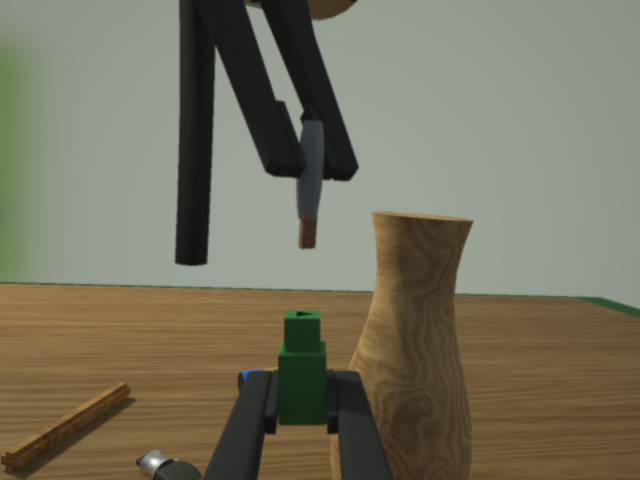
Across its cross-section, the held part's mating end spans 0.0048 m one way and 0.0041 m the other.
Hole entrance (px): x=302, y=313
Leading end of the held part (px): x=304, y=248
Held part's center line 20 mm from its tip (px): x=310, y=170
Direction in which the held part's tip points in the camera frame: [-0.07, 0.99, 0.12]
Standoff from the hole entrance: 16.4 mm

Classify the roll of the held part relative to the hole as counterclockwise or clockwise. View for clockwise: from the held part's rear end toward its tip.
Counterclockwise

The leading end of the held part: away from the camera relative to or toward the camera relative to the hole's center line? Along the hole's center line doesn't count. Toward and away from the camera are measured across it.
Away

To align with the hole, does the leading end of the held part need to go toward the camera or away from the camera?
Toward

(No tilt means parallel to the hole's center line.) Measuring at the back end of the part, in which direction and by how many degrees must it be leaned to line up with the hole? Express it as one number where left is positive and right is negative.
+4°

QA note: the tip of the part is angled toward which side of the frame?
Left
